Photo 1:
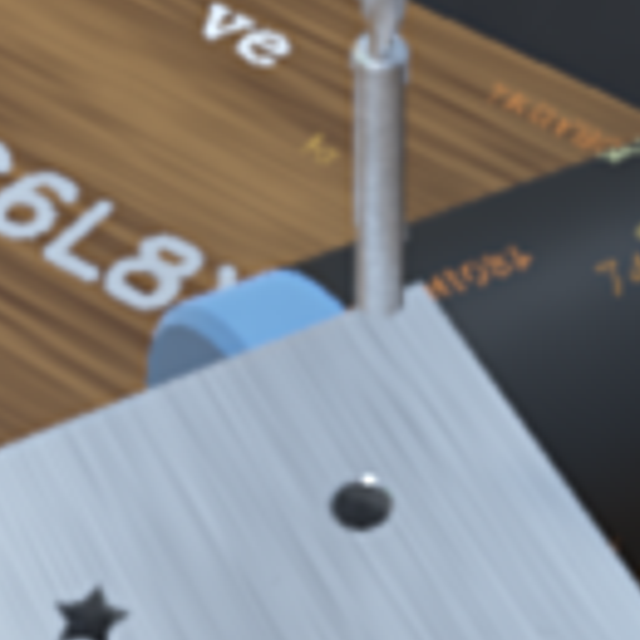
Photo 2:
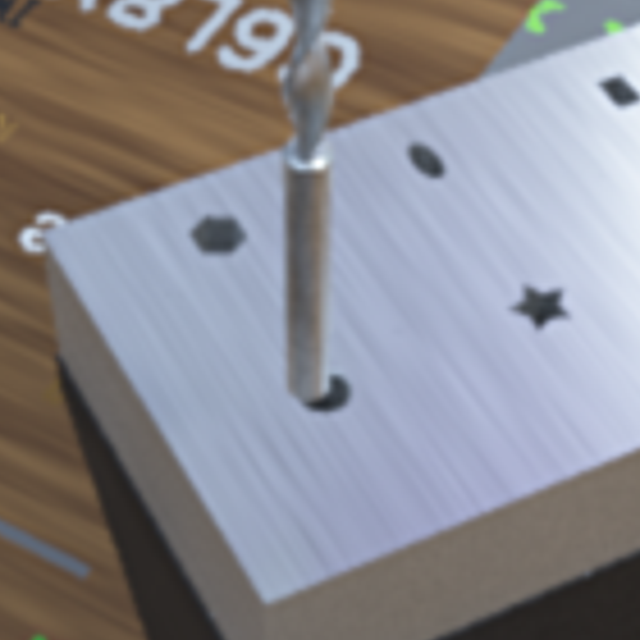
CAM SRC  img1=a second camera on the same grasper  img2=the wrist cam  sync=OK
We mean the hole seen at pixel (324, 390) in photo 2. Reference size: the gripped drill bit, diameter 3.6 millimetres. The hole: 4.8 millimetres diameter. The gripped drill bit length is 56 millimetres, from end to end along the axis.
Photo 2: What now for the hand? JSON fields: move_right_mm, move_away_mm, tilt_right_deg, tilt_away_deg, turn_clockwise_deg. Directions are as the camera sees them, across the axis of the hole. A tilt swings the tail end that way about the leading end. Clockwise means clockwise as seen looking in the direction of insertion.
{"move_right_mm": 1.4, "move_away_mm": 10.1, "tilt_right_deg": 1, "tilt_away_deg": 0, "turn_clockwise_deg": 0}
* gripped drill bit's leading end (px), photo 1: [380, 303]
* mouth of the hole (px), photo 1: [361, 504]
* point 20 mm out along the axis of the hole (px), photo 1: [355, 335]
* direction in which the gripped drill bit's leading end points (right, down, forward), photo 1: [0.00, 0.55, 0.84]
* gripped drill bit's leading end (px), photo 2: [307, 387]
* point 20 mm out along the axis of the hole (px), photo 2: [329, 227]
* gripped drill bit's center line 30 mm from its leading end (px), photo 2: [307, 89]
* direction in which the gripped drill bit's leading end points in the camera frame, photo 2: [0.00, 0.55, 0.84]
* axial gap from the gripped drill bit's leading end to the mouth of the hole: 12.1 mm
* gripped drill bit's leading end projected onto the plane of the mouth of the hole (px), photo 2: [305, 478]
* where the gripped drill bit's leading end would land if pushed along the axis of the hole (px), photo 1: [382, 404]
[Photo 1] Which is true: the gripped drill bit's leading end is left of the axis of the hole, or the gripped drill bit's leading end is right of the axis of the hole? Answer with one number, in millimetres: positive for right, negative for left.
1.9
